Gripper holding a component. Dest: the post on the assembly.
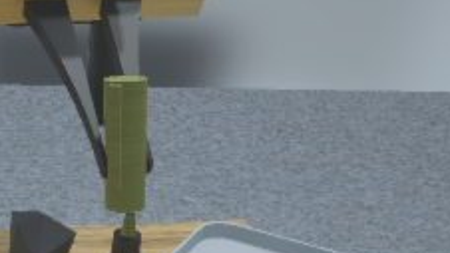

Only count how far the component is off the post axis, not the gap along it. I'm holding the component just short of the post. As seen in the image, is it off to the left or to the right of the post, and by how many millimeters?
To the left, 3 mm

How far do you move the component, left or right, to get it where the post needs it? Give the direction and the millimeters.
3 mm right

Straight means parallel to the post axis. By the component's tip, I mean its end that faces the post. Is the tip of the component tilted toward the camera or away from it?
toward

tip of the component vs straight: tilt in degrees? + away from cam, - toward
-4.4°

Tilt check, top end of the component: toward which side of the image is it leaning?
Left

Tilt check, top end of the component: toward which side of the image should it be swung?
Right

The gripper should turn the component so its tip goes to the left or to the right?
So the tip goes to the left.
